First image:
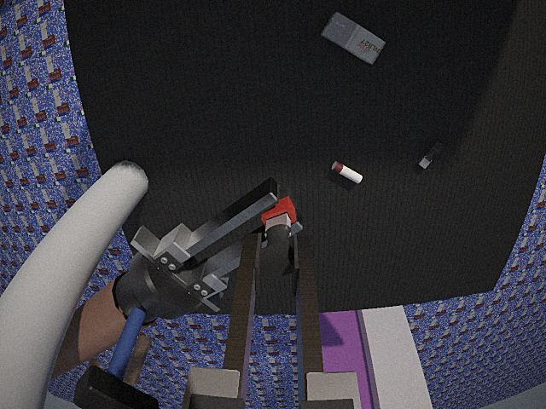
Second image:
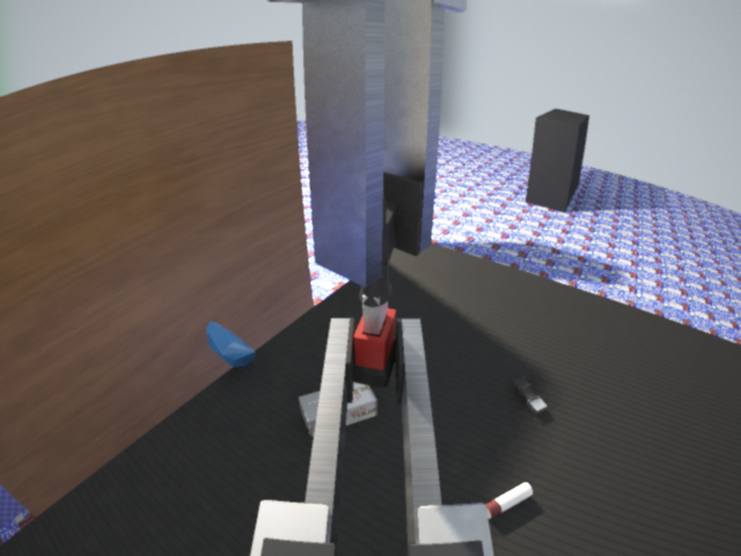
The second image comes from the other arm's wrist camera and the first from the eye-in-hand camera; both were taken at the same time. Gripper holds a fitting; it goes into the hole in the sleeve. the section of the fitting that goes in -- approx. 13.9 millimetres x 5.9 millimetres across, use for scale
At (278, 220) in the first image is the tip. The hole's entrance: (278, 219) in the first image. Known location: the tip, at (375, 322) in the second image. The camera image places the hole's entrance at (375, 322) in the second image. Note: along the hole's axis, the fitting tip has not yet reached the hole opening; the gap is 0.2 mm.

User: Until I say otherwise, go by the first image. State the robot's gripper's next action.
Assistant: It's lined up and straight, so guide it straight in.
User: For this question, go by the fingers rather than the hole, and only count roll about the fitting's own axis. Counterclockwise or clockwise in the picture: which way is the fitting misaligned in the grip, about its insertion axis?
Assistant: counterclockwise
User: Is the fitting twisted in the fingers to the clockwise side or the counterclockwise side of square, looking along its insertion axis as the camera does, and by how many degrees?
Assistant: the counterclockwise side, 26 degrees
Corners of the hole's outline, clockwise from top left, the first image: (266, 219), (286, 212), (290, 219), (270, 227)
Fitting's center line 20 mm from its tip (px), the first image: (277, 239)
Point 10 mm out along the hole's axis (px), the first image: (278, 229)
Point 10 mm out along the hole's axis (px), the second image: (375, 300)
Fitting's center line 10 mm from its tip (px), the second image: (375, 300)
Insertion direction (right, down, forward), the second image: [0.00, 0.85, 0.53]
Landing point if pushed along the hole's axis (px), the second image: (375, 322)
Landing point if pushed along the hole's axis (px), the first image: (278, 219)
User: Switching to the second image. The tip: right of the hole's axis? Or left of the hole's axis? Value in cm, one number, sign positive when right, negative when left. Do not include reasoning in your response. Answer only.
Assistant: 0.0
